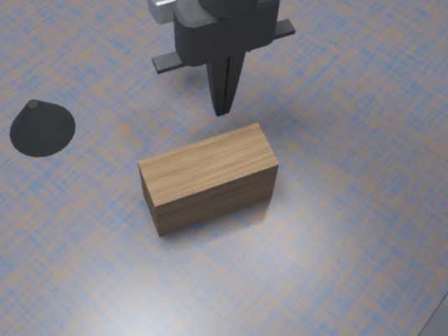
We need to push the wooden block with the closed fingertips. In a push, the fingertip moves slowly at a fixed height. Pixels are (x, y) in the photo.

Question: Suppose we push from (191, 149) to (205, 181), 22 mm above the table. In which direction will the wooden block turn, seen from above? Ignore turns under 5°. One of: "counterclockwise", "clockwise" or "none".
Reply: none
